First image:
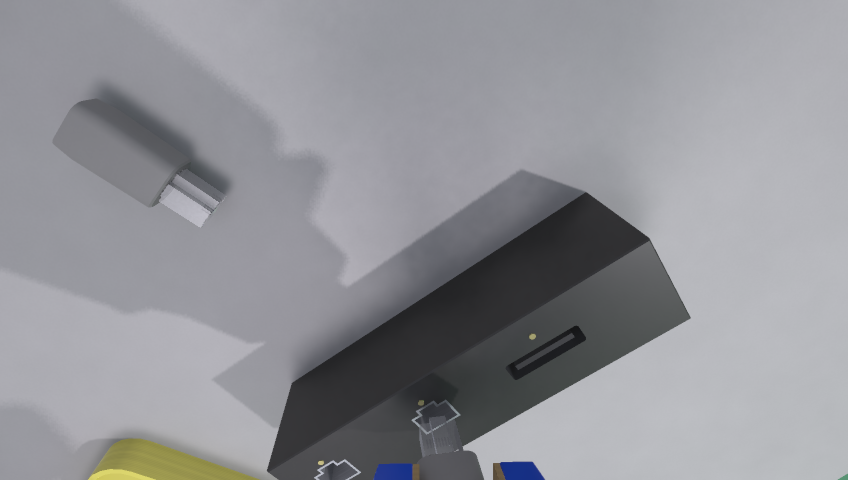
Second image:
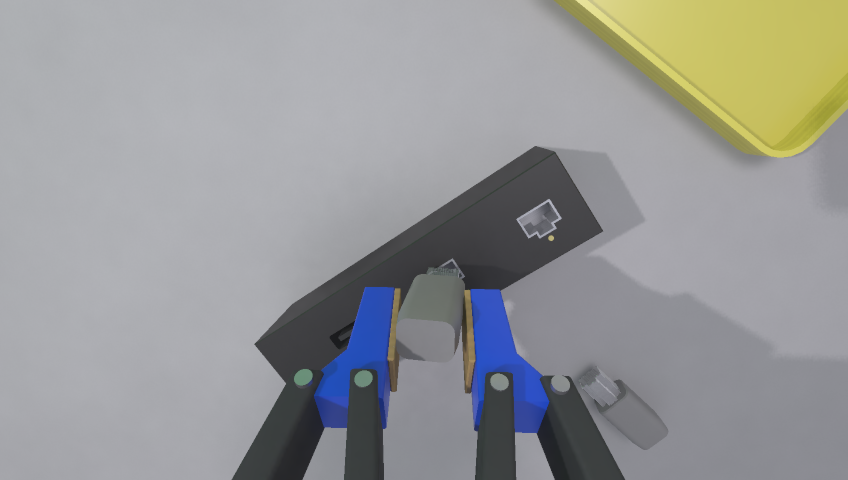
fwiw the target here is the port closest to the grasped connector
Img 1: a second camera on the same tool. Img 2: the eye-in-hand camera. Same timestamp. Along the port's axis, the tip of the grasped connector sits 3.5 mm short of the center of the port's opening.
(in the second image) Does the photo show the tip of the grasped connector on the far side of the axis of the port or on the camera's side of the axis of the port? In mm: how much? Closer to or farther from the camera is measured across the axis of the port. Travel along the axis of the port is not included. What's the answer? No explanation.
camera's side, 1.4 mm

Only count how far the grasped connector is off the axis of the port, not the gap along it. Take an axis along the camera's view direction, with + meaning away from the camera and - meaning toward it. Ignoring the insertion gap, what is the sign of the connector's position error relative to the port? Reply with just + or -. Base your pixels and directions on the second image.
-

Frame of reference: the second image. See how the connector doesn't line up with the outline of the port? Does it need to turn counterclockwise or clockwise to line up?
counterclockwise

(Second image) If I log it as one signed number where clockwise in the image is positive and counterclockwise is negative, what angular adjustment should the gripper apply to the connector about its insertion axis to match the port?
-35°

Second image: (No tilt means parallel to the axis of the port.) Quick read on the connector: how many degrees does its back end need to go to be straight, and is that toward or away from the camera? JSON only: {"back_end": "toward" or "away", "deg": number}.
{"back_end": "toward", "deg": 3}

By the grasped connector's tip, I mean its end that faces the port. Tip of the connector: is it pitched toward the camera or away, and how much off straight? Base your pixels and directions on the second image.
Toward, 3°
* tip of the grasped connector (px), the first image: [437, 429]
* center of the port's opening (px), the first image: [436, 417]
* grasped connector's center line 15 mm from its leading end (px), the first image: [446, 469]
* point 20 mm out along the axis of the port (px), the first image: [443, 473]
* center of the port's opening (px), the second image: [443, 276]
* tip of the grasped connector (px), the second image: [443, 276]
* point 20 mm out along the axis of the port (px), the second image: [441, 297]
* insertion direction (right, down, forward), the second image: [0.09, -0.25, 0.96]
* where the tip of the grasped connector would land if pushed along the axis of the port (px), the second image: [444, 273]
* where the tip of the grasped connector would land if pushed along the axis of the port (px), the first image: [435, 420]
